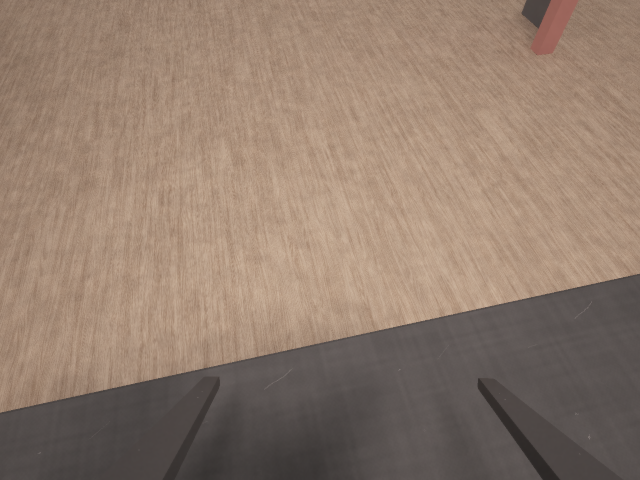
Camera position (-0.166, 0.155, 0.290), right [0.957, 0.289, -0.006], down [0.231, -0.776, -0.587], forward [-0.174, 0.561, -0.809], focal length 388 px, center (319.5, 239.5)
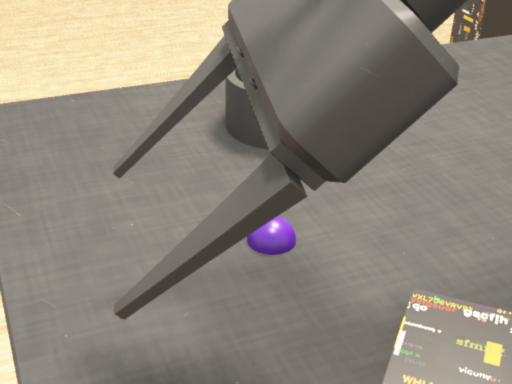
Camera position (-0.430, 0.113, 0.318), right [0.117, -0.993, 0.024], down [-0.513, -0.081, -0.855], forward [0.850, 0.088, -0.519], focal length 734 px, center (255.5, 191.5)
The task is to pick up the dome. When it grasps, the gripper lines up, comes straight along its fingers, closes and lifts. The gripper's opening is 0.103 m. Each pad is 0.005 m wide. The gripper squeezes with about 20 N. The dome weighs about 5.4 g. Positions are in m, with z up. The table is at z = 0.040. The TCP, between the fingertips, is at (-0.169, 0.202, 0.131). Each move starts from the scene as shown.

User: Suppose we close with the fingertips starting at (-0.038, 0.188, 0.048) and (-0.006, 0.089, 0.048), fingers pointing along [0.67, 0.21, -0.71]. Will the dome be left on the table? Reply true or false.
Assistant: true

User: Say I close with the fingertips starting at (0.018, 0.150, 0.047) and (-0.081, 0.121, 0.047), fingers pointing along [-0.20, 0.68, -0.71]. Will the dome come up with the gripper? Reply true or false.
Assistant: false
